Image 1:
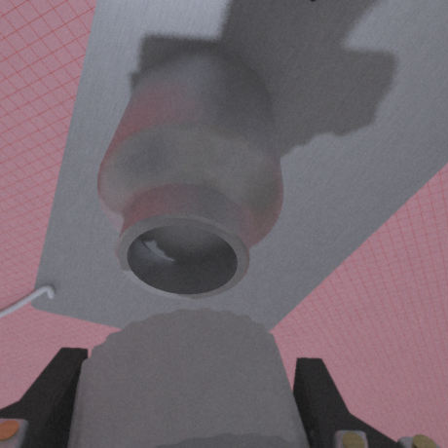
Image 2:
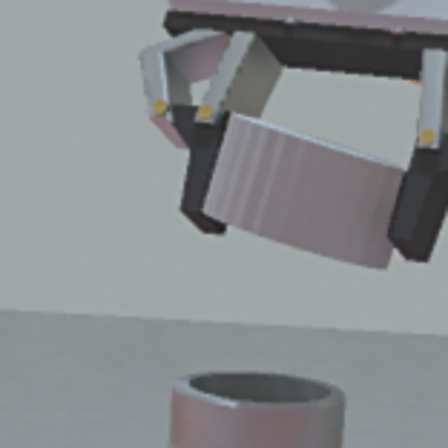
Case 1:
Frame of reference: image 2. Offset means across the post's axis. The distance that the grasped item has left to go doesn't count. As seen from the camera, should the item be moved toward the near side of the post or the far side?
near
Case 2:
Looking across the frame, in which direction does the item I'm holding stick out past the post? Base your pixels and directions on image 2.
To the right.
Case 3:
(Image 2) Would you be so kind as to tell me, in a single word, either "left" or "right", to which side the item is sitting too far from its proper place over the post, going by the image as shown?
right
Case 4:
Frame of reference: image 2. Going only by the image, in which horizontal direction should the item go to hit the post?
Leftward
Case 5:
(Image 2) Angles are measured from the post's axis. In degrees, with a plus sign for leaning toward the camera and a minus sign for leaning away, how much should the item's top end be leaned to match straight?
+3°
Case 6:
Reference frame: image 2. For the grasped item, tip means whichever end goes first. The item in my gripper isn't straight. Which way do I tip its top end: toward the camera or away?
Toward the camera.
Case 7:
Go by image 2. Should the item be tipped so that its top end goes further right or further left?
left
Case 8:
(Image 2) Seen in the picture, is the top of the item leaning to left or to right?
right
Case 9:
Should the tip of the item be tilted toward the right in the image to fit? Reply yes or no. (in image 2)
yes
